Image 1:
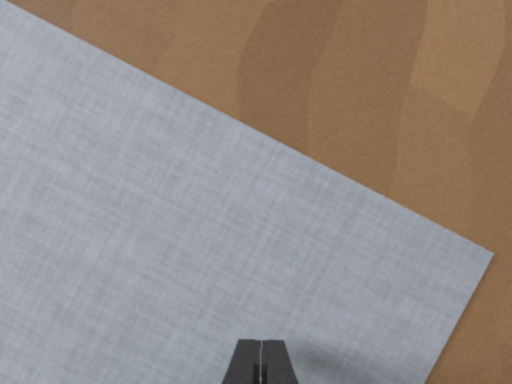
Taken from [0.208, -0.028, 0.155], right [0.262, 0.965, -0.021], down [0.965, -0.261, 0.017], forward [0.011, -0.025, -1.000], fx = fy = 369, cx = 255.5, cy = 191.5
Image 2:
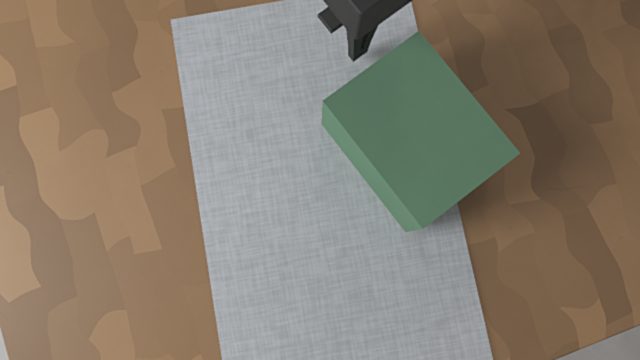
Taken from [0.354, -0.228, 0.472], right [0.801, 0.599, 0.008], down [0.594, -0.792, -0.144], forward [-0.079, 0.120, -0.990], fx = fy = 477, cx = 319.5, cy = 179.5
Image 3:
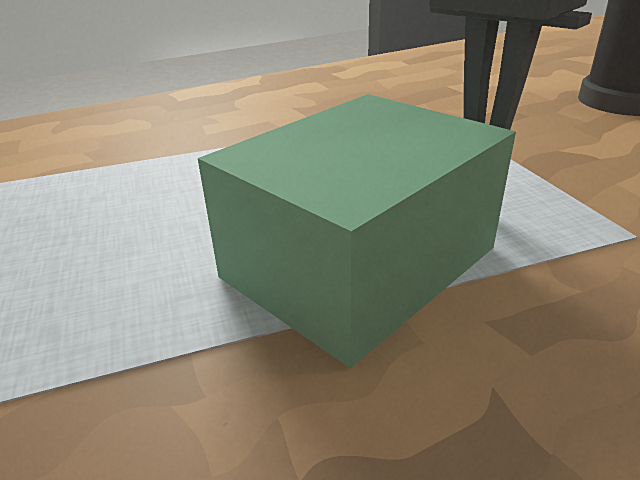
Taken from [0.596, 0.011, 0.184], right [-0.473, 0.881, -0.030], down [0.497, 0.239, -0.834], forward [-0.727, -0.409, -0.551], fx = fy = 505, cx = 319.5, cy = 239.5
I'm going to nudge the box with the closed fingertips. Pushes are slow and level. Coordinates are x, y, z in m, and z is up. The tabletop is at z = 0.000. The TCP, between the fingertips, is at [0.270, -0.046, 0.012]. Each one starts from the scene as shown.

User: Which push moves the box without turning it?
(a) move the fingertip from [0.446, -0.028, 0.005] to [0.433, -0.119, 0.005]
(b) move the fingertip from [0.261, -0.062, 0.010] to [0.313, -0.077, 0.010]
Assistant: (b)

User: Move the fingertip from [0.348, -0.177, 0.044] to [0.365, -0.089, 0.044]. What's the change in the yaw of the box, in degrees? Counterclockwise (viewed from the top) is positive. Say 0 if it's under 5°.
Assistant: 0

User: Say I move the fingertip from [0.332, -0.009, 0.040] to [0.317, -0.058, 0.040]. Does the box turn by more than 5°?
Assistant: Yes

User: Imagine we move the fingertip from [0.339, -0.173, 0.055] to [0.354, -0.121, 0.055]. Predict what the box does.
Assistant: It slides along with almost no turn.

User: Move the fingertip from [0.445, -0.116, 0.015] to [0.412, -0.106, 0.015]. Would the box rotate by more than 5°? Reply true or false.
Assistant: false

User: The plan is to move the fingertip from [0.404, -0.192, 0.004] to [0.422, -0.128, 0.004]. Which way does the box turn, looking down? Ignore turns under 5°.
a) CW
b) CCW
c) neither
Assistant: b

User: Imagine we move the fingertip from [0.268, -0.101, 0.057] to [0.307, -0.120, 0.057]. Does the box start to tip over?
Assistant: No
